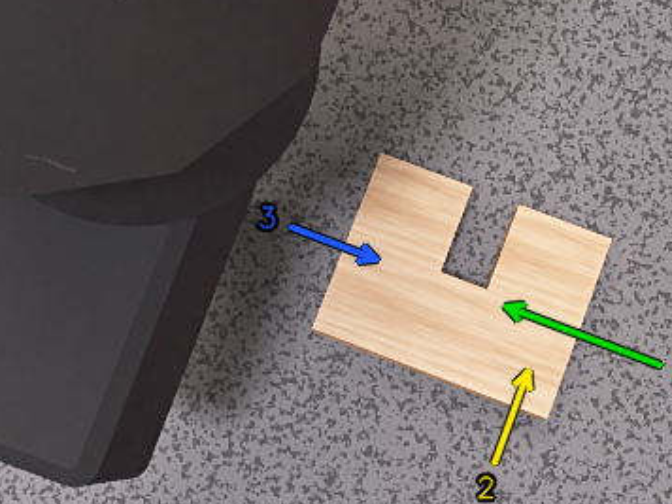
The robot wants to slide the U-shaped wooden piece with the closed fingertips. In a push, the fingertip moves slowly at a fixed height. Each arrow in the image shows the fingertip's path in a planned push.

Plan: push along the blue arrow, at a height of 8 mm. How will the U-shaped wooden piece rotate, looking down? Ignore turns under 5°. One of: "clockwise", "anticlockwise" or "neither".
neither
